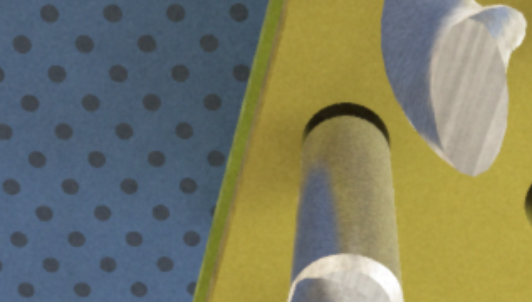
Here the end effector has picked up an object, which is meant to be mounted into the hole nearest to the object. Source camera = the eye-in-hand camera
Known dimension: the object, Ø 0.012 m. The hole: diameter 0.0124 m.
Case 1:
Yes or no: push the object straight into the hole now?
Yes. It's lined up and straight, so push it straight in.
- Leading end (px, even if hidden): (345, 154)
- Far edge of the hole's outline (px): (345, 185)
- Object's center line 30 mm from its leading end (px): (345, 256)
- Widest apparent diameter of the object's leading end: 70 px
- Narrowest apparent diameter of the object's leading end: 64 px
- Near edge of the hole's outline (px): (345, 102)
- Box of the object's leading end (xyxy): [310, 121, 380, 186]
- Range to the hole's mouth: 15.8 cm
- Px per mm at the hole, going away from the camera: 6.7
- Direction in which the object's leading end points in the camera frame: [0.00, -0.43, 0.90]
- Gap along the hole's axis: 0.35 cm
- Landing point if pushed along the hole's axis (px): (345, 144)
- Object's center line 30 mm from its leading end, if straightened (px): (345, 256)
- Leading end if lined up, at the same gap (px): (345, 154)
